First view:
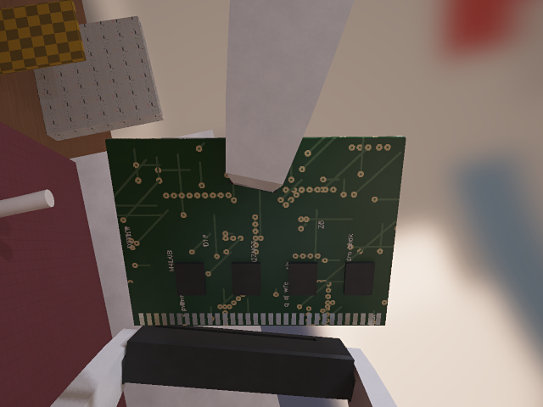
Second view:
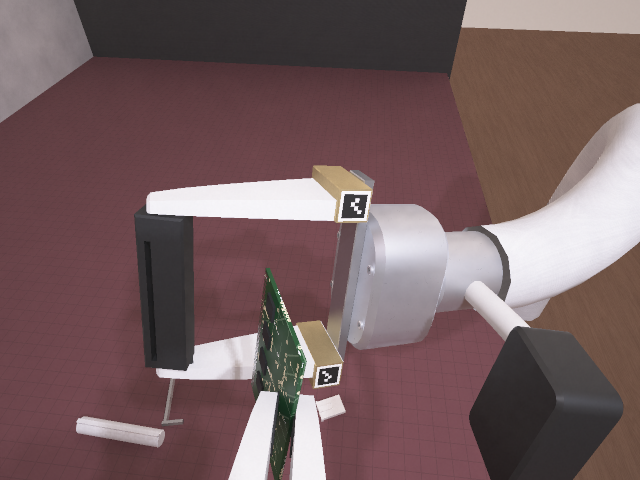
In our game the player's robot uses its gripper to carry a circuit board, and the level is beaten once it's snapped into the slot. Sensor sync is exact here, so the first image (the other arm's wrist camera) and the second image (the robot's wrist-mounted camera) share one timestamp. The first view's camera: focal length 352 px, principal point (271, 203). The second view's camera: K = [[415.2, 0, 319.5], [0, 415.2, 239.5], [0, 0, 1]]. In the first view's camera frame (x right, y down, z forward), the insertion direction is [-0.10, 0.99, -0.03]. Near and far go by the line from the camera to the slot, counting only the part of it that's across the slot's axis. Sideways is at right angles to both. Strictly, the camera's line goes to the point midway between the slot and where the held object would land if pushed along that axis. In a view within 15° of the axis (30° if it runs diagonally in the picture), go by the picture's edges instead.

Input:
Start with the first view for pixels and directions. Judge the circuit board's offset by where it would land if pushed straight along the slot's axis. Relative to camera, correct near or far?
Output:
Far
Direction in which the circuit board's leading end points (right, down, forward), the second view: [-0.32, -0.52, 0.79]
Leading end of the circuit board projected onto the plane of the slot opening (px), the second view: (265, 304)

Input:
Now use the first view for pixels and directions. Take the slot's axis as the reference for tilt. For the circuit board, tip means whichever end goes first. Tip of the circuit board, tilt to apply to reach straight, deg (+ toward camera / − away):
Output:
20.3°

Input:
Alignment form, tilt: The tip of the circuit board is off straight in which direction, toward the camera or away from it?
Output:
The tip is off straight by 20.3° away from the camera.

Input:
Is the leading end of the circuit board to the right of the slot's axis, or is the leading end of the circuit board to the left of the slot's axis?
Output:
Right

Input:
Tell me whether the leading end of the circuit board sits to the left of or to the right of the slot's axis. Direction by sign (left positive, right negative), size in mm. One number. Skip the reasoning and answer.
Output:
-7.2
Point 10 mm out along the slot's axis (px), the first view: (238, 308)
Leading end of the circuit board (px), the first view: (259, 324)
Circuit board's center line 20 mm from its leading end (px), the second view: (270, 366)

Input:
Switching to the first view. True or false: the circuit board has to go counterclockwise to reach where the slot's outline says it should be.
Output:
True.
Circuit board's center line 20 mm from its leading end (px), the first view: (257, 256)
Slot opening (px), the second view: (151, 305)
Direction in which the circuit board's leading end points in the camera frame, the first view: [0.01, 0.95, 0.32]
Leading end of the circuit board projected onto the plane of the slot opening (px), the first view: (251, 404)
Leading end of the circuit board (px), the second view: (259, 330)

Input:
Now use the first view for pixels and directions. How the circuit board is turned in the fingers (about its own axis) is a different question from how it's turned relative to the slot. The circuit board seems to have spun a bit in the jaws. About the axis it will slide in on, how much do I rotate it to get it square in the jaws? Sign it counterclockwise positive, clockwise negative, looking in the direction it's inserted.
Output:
3.5°

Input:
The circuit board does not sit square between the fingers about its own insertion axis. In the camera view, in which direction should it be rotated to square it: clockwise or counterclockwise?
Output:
Counterclockwise
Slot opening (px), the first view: (236, 332)
